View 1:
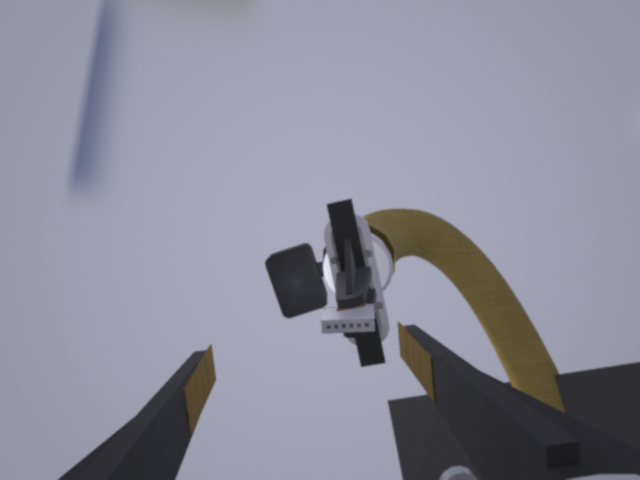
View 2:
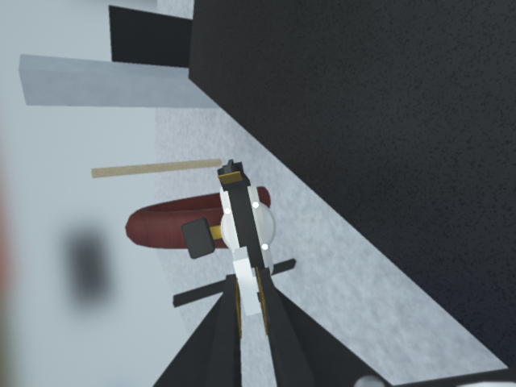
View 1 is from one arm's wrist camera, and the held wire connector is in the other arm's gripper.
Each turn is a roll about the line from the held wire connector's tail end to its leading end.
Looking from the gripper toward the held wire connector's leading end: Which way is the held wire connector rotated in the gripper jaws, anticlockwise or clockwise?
Anticlockwise
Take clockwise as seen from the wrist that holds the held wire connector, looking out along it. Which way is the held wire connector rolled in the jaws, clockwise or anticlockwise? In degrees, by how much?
7° anticlockwise
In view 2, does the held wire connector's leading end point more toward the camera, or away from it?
Away
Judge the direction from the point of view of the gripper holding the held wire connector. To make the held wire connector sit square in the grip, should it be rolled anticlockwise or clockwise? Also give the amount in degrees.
7° clockwise
